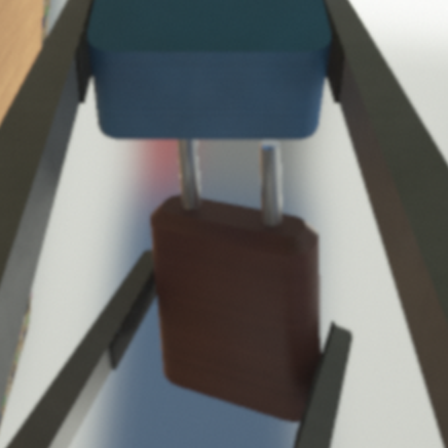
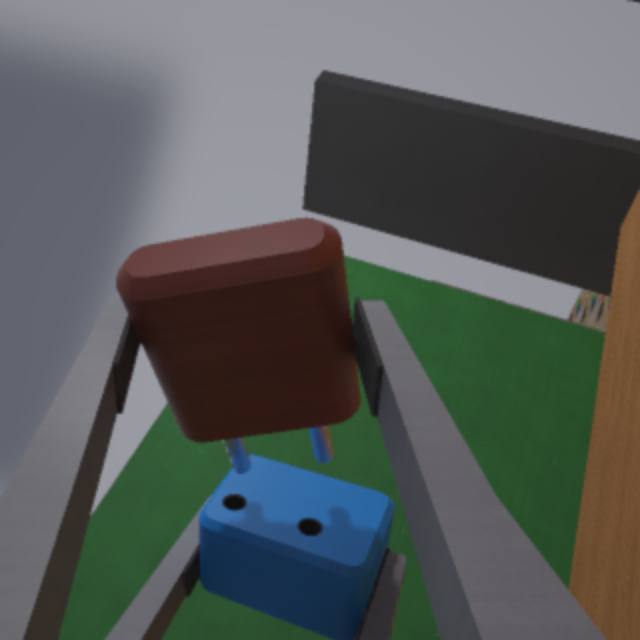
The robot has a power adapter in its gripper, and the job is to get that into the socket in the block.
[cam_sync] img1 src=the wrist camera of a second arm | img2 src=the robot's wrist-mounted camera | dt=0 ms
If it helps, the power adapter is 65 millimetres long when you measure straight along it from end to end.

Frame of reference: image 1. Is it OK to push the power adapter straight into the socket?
Not yet. Tilt the power adapter's back end 5° left and 21° to the far side, pivoting on its tip. Twist it 25° clockwise, as seen from its back end. Shift the power adapter 0.7 mm right and 5.0 mm to the near side. Then push it straight in.
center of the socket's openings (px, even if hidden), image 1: (231, 111)
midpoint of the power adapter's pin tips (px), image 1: (226, 136)
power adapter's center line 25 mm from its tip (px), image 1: (232, 241)
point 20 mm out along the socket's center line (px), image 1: (228, 180)
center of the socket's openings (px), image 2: (271, 514)
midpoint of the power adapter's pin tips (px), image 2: (283, 461)
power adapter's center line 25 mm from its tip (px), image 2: (264, 395)
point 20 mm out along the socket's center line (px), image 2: (274, 445)
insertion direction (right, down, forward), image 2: [-0.01, 0.88, 0.48]
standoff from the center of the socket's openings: 12.0 mm
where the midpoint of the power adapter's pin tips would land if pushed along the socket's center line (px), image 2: (281, 501)
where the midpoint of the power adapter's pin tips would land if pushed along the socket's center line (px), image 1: (228, 94)
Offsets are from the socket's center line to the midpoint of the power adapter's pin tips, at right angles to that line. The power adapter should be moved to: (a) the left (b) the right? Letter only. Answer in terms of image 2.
a
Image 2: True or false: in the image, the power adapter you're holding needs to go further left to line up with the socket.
True
